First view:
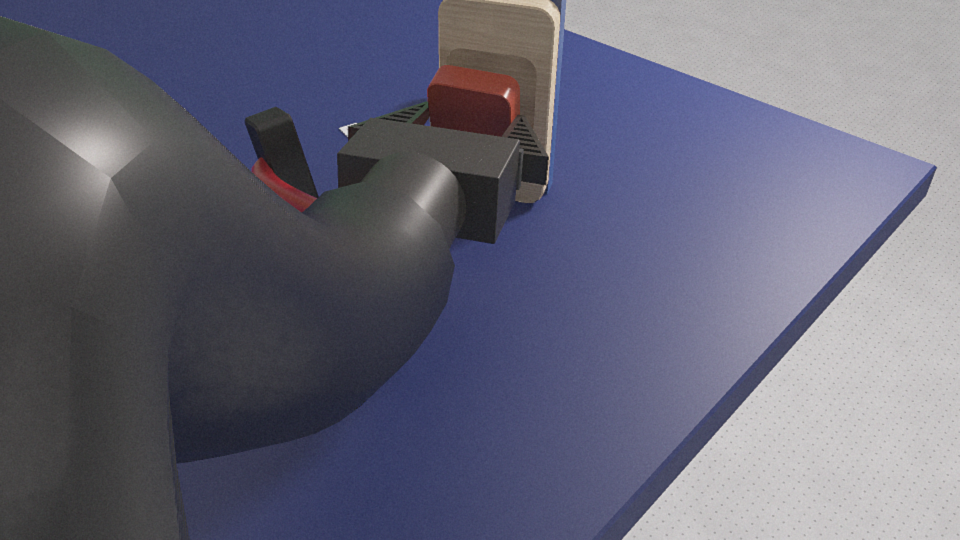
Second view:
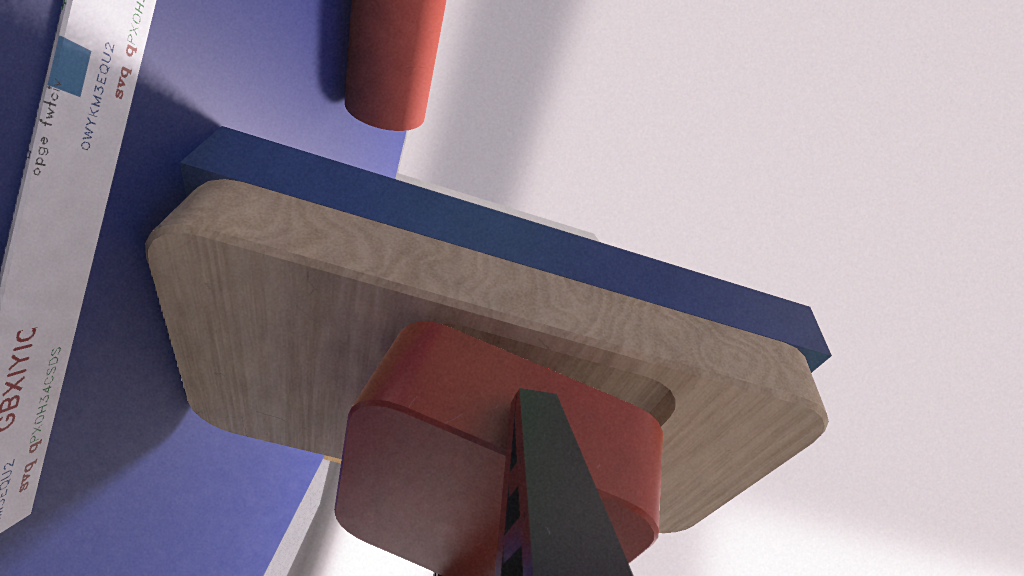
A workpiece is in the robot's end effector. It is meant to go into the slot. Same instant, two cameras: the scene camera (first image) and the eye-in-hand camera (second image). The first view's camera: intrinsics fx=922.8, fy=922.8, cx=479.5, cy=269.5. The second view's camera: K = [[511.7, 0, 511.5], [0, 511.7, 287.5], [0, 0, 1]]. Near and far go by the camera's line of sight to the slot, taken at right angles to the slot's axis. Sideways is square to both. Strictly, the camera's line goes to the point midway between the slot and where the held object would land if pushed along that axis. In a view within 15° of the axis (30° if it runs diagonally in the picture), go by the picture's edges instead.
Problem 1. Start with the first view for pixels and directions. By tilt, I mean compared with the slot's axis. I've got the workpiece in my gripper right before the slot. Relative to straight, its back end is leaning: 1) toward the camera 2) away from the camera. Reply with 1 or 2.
2
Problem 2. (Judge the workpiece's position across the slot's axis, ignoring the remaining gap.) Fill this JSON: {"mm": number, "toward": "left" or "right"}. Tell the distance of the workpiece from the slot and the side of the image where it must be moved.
{"mm": 3.0, "toward": "right"}
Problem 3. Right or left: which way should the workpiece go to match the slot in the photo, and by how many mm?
Right, 3.0 mm
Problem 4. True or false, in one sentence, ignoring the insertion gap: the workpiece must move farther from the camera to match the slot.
False, it must not move farther from the camera.
